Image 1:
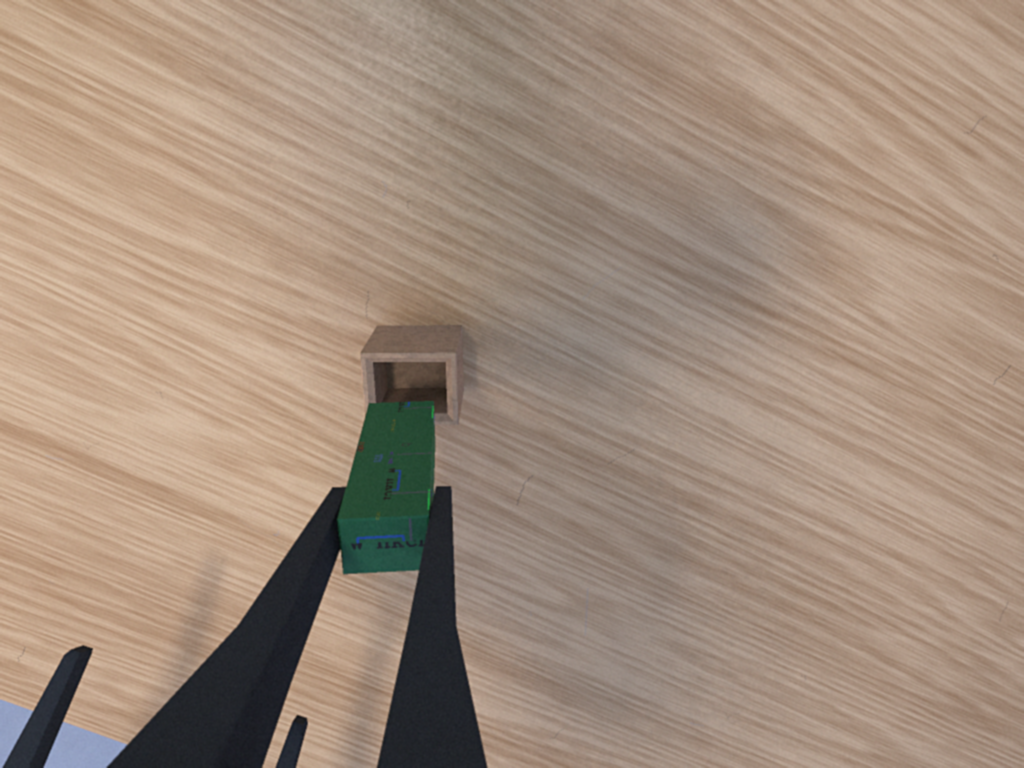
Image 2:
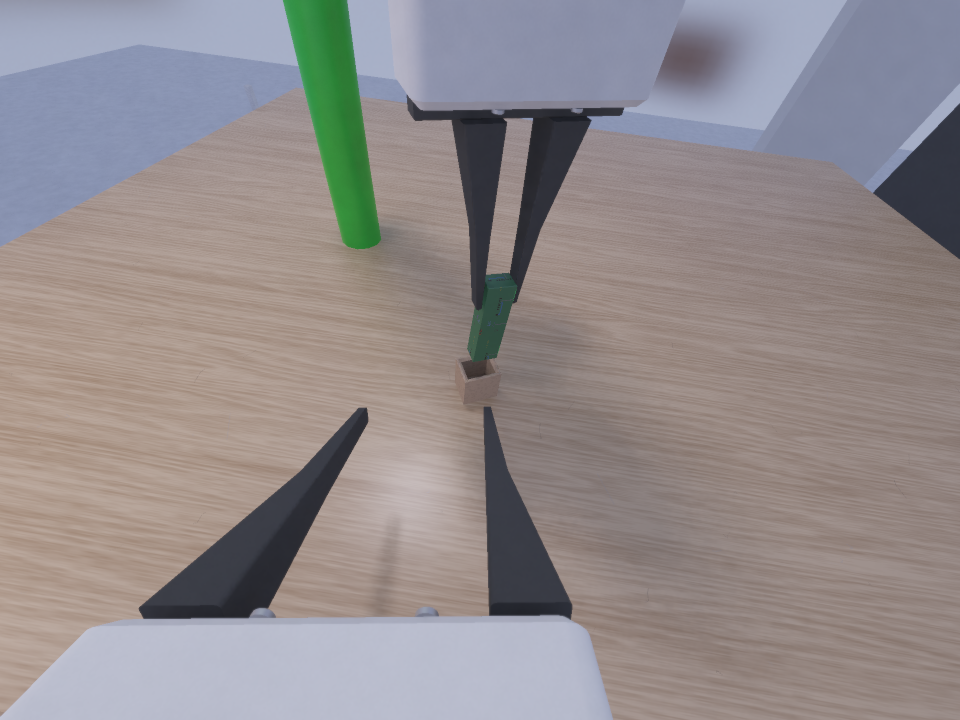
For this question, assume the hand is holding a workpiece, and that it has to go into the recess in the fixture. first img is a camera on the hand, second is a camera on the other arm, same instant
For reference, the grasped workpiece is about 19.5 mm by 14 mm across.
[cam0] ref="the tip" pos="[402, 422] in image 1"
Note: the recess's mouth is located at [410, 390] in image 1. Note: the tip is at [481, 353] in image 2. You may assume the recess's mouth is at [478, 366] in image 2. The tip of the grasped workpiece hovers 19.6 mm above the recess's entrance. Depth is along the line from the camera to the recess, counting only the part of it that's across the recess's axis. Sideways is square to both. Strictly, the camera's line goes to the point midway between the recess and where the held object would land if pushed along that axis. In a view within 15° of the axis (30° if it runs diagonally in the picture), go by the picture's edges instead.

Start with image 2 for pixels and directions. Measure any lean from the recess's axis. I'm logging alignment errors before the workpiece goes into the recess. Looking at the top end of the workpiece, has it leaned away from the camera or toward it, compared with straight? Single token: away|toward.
away

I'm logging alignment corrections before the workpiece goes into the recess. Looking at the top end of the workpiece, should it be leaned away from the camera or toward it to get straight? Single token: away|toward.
toward
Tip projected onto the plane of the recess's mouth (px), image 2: [479, 368]
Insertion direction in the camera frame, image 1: [-0.01, -0.35, 0.94]
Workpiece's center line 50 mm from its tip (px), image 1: [391, 502]

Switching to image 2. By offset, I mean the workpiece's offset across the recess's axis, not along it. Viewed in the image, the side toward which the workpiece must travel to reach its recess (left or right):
Left

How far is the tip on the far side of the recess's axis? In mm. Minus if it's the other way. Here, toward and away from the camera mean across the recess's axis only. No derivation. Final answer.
-3

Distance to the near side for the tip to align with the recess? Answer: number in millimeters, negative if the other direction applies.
-3
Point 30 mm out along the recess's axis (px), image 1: [397, 426]
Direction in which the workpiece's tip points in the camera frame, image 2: [-0.15, 0.64, 0.75]
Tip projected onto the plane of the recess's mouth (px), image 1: [410, 399]

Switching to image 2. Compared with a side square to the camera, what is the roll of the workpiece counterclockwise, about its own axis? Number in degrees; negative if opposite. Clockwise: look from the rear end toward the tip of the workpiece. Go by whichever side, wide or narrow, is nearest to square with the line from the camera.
30
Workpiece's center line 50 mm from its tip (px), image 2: [493, 303]
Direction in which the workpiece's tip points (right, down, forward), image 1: [-0.08, -0.34, 0.94]
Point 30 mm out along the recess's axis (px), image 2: [481, 341]

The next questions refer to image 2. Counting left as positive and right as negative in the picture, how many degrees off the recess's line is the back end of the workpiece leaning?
-4°

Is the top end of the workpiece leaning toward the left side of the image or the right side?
Right side

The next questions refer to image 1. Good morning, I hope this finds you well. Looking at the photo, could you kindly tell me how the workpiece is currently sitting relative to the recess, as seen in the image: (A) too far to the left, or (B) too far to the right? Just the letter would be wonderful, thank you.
B
